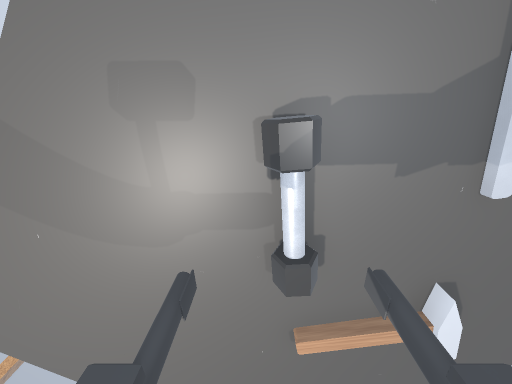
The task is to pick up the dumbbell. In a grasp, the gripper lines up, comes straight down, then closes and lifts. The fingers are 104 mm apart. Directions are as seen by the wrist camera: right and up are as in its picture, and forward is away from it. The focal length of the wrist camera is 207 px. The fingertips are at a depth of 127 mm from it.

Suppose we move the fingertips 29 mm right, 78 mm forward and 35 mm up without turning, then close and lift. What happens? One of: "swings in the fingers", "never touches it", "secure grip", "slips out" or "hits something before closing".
slips out
